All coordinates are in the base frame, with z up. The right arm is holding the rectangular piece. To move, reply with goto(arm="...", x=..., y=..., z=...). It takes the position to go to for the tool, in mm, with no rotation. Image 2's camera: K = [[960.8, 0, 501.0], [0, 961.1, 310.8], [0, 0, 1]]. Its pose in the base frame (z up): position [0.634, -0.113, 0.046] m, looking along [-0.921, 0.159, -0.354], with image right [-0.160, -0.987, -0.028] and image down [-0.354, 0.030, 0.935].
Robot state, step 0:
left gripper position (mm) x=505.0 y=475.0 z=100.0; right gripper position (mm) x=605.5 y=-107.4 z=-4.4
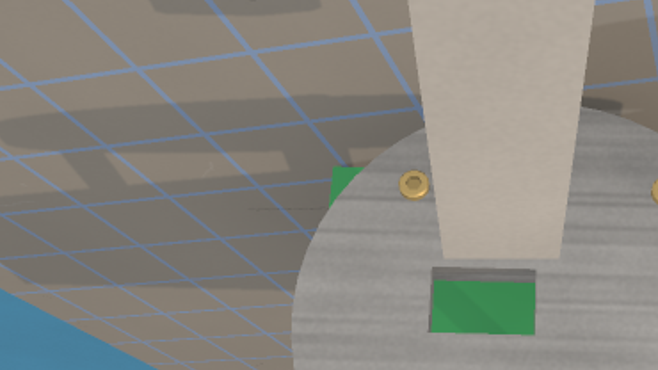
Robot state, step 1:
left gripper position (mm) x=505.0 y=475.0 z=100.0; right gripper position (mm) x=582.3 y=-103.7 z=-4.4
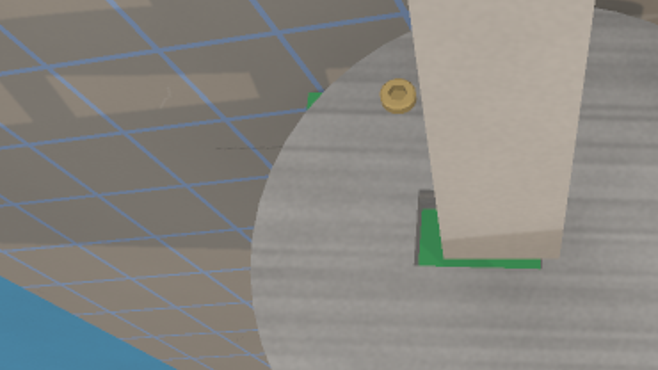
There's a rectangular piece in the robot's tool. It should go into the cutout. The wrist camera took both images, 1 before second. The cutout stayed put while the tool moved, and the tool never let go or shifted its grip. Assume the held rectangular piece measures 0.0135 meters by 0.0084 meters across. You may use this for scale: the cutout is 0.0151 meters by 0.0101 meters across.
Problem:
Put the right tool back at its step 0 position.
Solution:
goto(arm="right", x=605.5, y=-107.4, z=-4.4)
